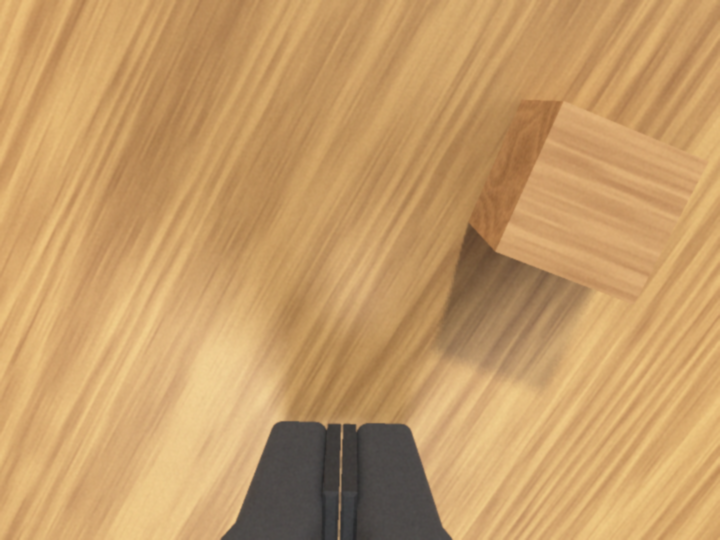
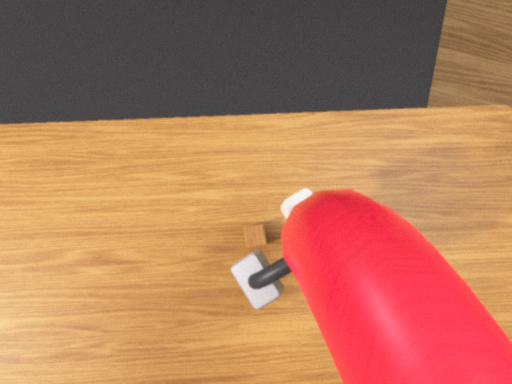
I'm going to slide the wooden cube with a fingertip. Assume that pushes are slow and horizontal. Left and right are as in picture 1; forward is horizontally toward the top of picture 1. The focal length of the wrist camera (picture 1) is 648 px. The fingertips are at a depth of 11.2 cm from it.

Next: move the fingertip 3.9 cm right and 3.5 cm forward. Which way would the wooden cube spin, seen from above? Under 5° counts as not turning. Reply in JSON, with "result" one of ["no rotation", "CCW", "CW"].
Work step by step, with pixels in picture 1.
The push goes from (341, 454) to (587, 253).
In picture 1, it goes mostly right.
The center of mass is at (574, 195).
The push's line passes below the center of mass.
Pushing right, below the center of mass, turns it counterclockwise.
Answer: {"result": "CCW"}
